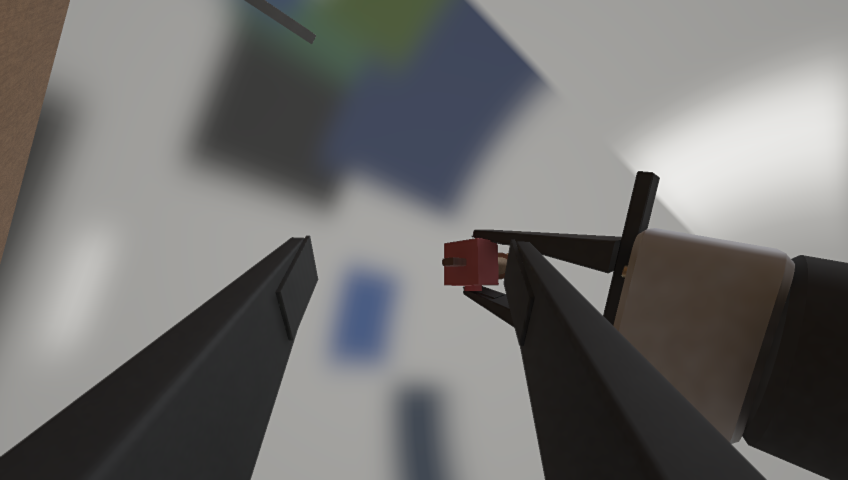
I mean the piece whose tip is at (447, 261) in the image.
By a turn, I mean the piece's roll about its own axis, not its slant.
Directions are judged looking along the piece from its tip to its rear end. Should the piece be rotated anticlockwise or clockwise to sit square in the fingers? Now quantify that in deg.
Clockwise, 19 degrees
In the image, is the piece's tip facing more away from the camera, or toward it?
Toward
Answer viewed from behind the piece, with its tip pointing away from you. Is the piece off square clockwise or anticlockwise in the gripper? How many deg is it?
Clockwise, 19 degrees
